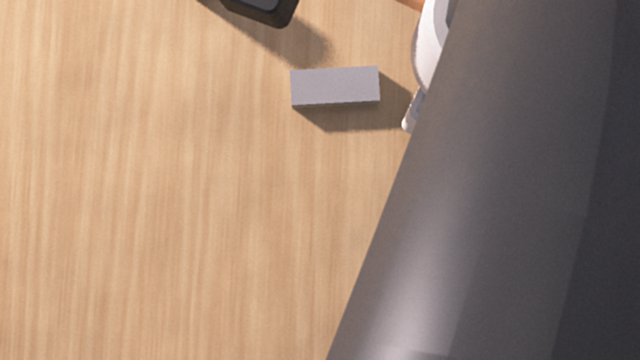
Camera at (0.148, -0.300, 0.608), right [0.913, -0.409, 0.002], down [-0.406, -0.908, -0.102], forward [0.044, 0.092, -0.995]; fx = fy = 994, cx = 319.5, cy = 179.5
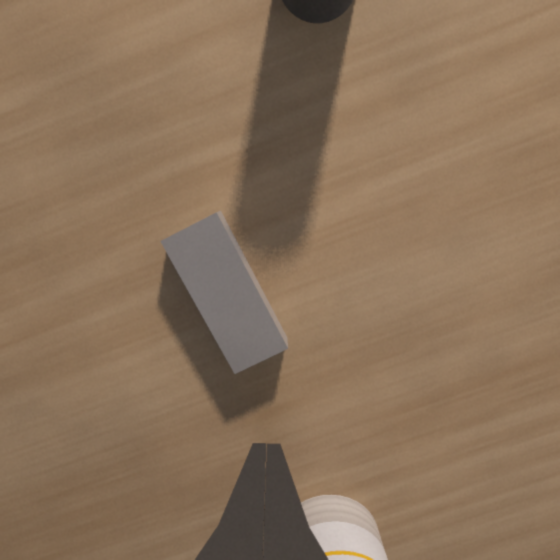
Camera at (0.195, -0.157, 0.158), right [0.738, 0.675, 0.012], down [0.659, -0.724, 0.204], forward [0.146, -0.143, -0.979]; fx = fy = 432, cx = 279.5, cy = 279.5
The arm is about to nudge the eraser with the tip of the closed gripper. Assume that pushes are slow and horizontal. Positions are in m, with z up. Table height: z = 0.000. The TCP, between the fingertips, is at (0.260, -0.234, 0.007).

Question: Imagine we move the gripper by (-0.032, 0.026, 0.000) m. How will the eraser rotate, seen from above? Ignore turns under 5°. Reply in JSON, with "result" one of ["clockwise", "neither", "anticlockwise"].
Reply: {"result": "neither"}

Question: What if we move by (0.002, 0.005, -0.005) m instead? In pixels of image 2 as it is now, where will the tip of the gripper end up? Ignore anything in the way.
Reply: (278, 438)

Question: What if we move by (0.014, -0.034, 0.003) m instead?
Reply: (234, 534)
